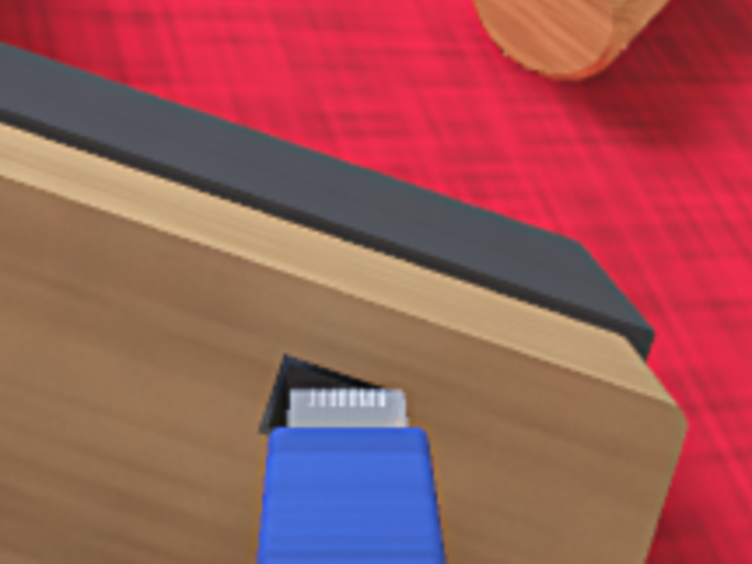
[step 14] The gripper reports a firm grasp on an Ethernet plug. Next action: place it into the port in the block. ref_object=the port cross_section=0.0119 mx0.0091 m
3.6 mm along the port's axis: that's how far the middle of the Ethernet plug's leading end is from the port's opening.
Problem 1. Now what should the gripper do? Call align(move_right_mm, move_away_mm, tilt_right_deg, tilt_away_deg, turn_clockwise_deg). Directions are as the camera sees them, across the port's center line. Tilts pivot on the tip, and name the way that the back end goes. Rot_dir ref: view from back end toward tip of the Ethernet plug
align(-1.5, 0.3, 6, 1, 21)
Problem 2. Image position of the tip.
(347, 422)
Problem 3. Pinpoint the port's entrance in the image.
(331, 413)
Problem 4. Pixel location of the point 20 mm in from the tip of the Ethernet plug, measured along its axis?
(350, 524)
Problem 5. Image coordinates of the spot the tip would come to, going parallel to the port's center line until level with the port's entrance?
(344, 406)
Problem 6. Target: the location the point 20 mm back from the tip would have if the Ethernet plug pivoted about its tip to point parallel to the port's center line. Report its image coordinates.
(373, 522)
